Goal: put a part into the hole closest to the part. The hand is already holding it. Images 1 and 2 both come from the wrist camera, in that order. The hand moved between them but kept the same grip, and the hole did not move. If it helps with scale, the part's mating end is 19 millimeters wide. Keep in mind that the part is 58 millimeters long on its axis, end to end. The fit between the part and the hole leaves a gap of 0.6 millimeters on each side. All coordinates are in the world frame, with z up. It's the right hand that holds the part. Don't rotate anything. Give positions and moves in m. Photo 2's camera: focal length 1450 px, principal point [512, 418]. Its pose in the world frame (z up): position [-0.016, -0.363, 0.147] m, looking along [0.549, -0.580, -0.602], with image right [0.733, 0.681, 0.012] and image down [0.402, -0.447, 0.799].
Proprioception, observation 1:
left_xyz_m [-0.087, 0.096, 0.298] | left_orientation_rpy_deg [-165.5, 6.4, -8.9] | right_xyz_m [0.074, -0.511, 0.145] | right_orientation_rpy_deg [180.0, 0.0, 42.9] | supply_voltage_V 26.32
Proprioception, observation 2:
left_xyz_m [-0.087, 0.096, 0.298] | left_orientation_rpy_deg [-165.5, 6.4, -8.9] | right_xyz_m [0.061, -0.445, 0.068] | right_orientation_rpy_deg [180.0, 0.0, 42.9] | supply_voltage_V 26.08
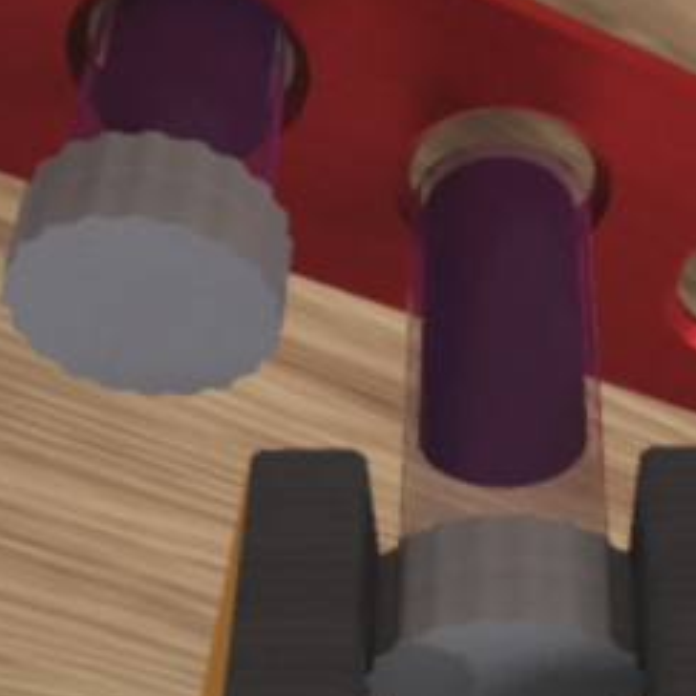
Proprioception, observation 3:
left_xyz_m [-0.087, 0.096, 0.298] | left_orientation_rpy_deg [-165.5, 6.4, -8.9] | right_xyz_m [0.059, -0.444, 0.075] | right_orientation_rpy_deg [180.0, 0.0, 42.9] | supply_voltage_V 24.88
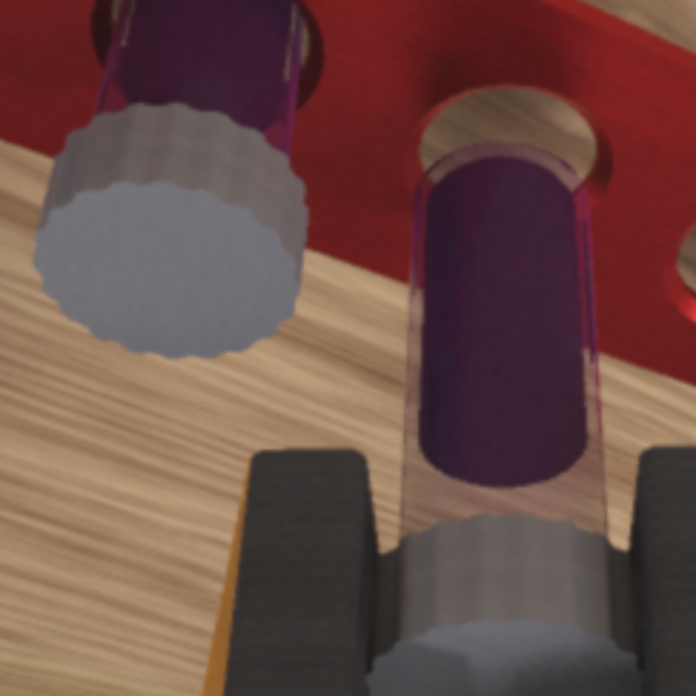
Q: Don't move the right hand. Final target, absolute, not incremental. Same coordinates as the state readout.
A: [0.059, -0.444, 0.075]
